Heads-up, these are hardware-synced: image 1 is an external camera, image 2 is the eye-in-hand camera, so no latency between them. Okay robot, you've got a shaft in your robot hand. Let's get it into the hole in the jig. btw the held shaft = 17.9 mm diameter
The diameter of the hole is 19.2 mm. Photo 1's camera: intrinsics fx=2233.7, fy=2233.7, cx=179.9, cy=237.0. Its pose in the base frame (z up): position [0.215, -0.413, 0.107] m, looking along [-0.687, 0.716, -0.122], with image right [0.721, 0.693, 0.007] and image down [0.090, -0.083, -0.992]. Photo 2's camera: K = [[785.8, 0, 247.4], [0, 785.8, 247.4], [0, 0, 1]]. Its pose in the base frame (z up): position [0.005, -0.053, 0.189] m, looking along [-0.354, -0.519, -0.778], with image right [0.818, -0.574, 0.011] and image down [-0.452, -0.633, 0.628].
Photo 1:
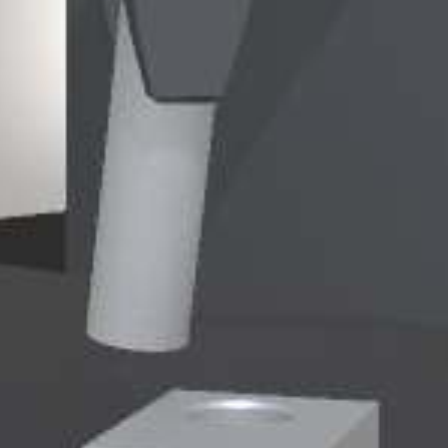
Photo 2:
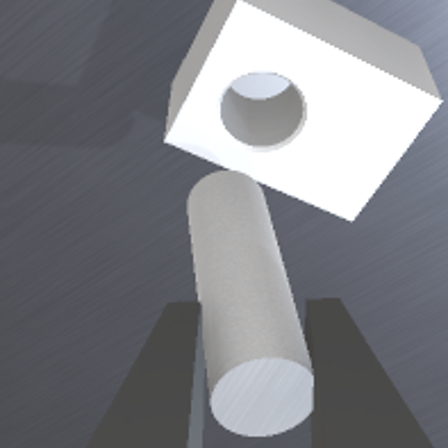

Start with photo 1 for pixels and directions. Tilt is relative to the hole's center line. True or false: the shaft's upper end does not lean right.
false
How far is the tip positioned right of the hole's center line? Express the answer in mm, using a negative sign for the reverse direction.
-18.1
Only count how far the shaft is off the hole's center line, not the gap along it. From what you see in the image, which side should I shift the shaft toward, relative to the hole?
The right
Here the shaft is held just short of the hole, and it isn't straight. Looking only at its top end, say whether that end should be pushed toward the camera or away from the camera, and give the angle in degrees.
Away from the camera, 5°
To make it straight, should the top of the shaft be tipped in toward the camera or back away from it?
It should be tipped 5 degrees back away from the camera.
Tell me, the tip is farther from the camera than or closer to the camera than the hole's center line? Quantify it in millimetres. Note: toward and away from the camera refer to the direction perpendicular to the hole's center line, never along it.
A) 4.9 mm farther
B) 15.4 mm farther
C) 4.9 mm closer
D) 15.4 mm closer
A
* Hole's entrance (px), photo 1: [239, 412]
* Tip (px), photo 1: [136, 336]
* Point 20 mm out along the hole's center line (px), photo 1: [240, 299]
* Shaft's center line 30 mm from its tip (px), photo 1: [155, 170]
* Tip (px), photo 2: [226, 204]
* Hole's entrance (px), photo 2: [261, 113]
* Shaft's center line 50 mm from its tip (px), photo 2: [254, 347]
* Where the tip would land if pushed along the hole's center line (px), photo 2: [226, 174]
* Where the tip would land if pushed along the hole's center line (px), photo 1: [136, 406]
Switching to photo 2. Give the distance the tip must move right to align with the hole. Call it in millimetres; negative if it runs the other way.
8.5
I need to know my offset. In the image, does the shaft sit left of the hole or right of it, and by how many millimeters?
Left of it, 8.5 mm
